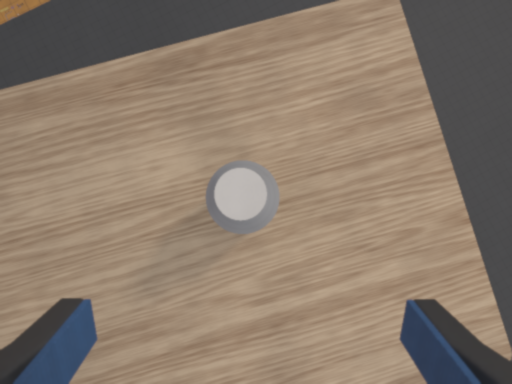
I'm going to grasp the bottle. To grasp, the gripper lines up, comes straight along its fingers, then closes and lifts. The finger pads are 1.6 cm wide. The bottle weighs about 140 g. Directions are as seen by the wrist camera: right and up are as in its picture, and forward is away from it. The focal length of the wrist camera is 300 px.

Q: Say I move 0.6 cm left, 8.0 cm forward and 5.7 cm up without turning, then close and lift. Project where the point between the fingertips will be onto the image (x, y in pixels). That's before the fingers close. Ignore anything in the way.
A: [242, 167]

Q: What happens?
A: It's held firmly, and lifts cleanly.
